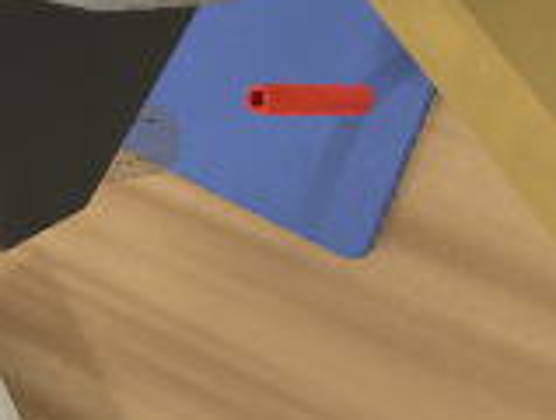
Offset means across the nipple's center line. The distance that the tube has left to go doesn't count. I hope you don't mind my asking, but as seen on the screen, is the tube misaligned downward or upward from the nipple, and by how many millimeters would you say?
Downward, 4.7 mm

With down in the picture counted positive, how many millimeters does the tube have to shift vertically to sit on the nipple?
-4.7 mm

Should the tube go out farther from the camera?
No

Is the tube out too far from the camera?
Yes
